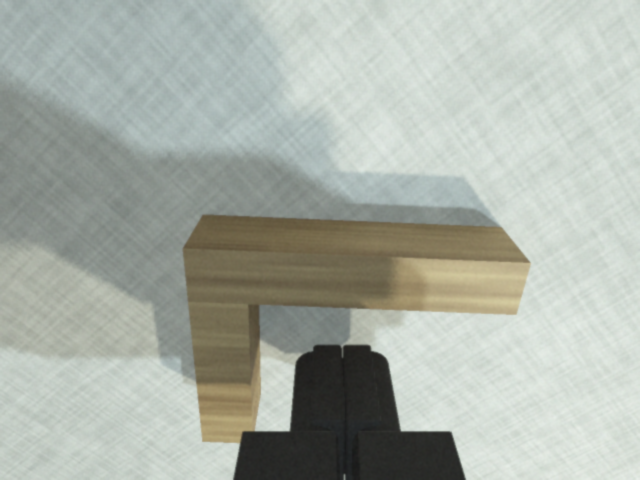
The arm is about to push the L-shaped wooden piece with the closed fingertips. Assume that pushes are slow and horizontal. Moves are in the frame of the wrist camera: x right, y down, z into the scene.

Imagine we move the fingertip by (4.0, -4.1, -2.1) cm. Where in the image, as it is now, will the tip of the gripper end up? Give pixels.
(486, 249)

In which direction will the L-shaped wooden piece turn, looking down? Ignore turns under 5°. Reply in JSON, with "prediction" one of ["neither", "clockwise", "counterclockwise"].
{"prediction": "counterclockwise"}

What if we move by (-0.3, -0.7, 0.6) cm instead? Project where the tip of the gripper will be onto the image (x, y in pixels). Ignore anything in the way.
(331, 349)

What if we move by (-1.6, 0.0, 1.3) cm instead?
(295, 364)
